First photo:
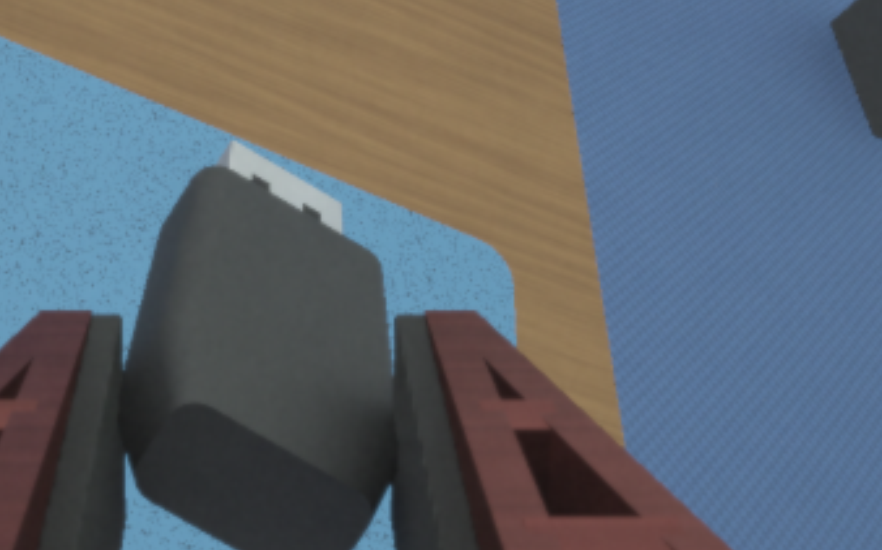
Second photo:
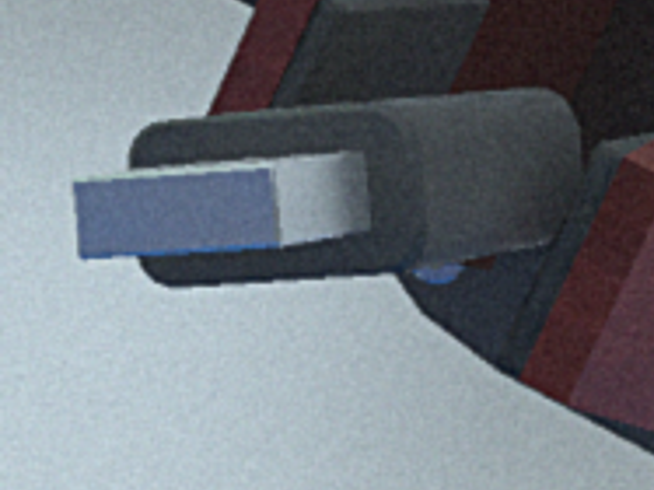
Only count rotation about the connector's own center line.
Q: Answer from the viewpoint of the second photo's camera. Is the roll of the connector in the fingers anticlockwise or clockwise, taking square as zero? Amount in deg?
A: anticlockwise, 31°

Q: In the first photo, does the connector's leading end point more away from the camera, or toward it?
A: away
